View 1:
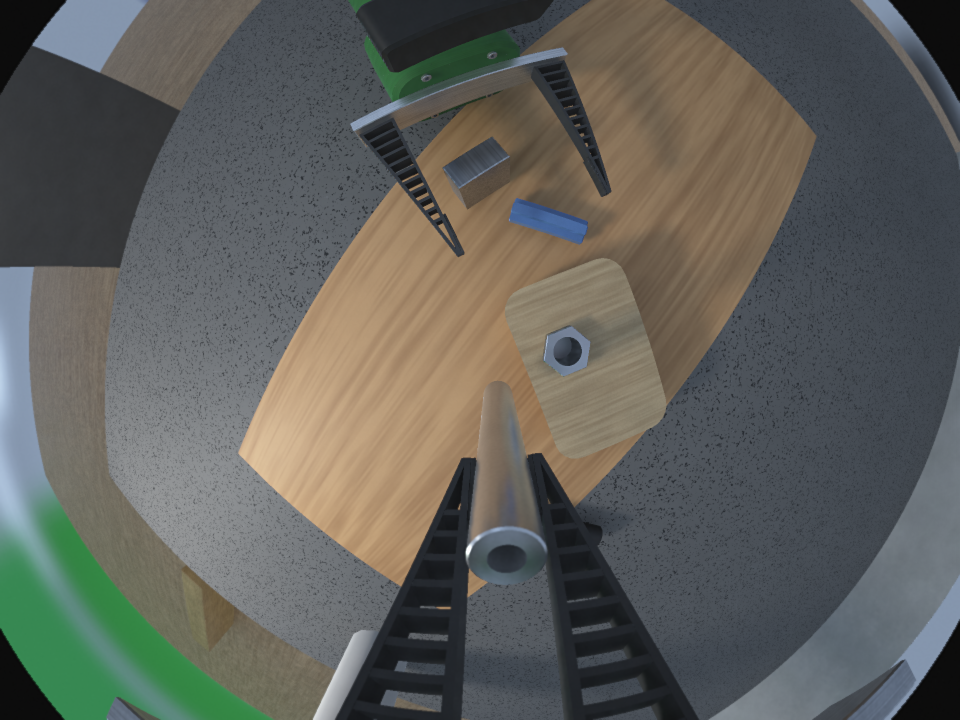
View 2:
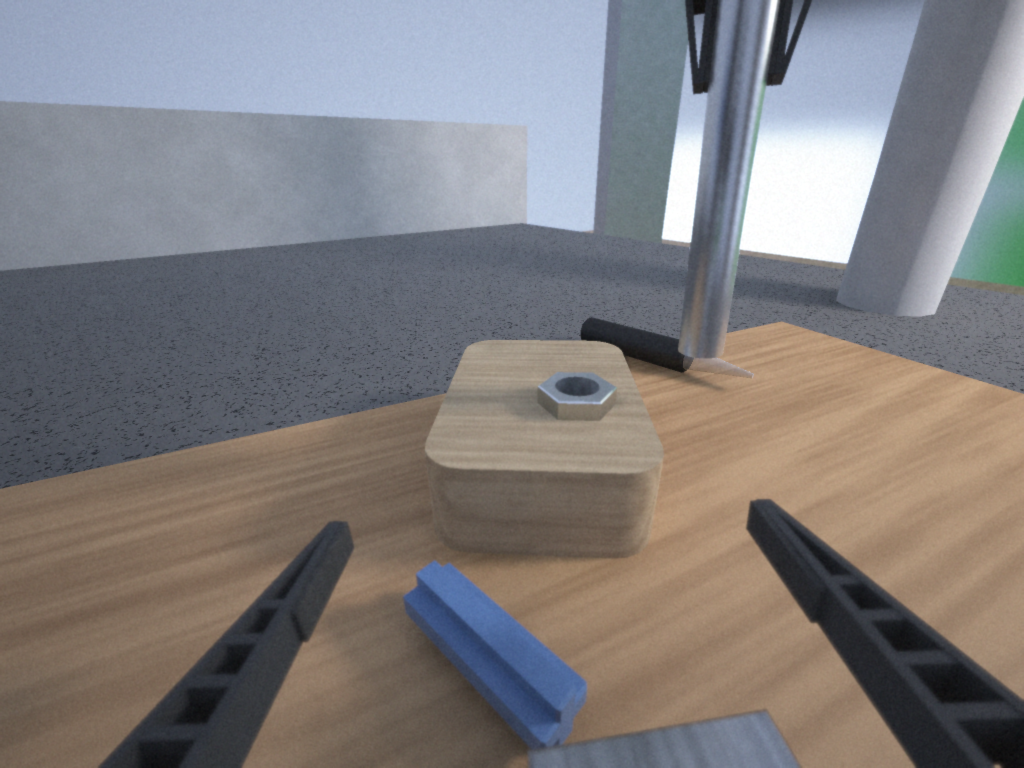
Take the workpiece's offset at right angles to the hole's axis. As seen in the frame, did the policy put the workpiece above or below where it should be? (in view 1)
Below

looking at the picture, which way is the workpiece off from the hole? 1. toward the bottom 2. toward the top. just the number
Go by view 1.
1

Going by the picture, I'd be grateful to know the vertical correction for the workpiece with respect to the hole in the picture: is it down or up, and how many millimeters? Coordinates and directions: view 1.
Up, 19 mm

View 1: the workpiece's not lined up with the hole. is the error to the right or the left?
to the left

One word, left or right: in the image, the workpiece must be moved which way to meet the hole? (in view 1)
right

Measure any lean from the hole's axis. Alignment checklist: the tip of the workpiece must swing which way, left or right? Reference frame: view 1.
right
